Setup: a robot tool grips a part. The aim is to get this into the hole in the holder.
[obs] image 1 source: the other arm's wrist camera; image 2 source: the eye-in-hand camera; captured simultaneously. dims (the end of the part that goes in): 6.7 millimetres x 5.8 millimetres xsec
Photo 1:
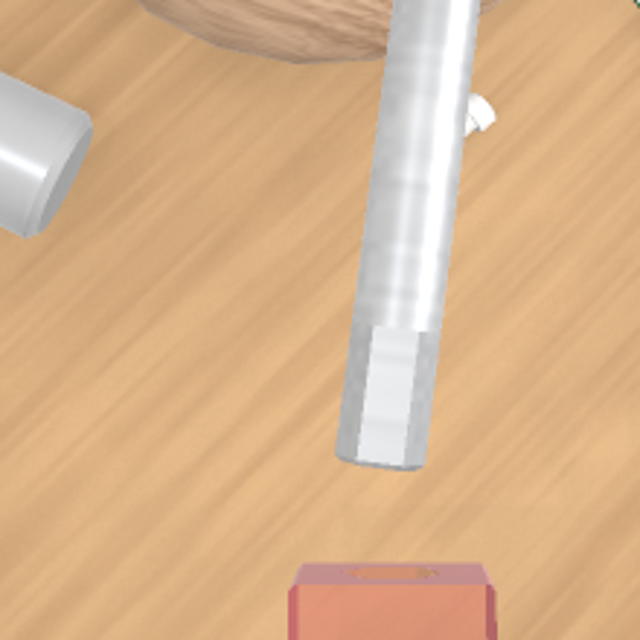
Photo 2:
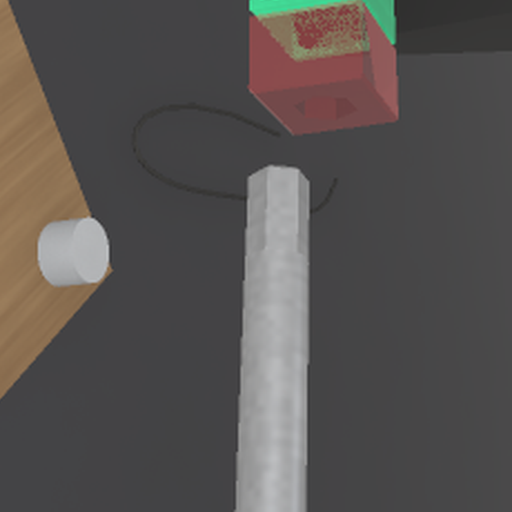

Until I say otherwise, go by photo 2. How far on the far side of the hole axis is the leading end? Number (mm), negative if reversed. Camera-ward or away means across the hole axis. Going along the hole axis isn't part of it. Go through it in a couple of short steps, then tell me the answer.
Photo 2: leading end at (279, 176), hole at (325, 108)
Photo 1: leading end at (379, 465), hole at (392, 572)
Let g be the gap along the axis, d the offset away from photo 2's camera, and s the offset to the right in photo 2
s ≈ -5.1 mm
In photo 2 it looks 7.4 mm out along the axis: 0.92 g + 0.38 d + 0.01 s = 7.4
In photo 1 it looks -1.0 mm across the axis (right is positive): -0.94 d - 0.33 s = -1.0
Solving: g = 6.9 mm, d = 2.9 mm
Answer: 2.9
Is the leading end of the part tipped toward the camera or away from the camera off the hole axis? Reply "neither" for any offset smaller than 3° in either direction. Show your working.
If it were straight, the part would be seen about 70° from end-on
It's seen about 63° from end-on
Its rear end leans 70 - 63 = 7° toward the camera, so its leading end points away from the camera
Answer: Away
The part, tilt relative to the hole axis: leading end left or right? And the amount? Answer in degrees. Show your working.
Leading end at (279, 176)
30 mm back along its center line: (272, 454)
If it were straight, that would be at (278, 461)
The difference has a component of 5.3 px left
At about 10.21 px/mm, that's 5.3 / 10.21 = 0.5 mm
Its rear end leans asin(0.5 / 30) = 1° that way, so its leading end points right
Answer: Right, 1°
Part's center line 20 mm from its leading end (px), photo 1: (412, 194)
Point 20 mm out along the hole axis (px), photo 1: (392, 280)
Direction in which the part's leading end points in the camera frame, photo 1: [-0.13, 0.98, -0.17]
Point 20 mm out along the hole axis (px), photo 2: (328, 288)
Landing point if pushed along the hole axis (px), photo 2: (279, 118)
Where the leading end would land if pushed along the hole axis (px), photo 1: (379, 562)
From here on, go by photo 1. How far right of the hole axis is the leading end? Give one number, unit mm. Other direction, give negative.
-0.9
